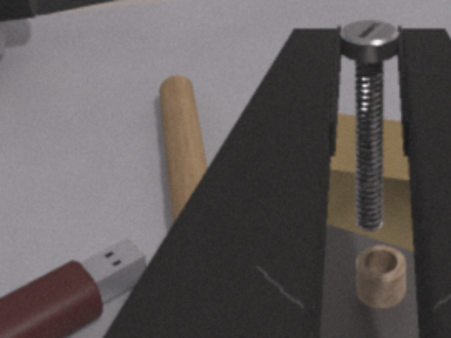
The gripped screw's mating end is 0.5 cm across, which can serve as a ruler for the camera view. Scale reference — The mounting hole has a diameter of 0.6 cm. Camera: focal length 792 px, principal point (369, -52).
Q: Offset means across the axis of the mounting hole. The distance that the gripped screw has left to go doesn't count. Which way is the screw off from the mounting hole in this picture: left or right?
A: left

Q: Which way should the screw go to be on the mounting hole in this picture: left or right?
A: right

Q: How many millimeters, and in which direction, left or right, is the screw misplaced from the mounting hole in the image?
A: 2 mm, left

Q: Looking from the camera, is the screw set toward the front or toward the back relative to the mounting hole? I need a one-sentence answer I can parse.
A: It is set toward the back.

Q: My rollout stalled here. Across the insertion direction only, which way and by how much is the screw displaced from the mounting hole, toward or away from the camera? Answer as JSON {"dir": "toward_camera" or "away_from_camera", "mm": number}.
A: {"dir": "away_from_camera", "mm": 2}

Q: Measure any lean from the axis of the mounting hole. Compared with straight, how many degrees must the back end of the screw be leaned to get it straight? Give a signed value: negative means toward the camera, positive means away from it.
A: -3°

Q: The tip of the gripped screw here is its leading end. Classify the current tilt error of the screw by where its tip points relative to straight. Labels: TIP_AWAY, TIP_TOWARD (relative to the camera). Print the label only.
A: TIP_TOWARD

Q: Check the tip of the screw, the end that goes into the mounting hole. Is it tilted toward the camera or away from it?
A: Toward the camera
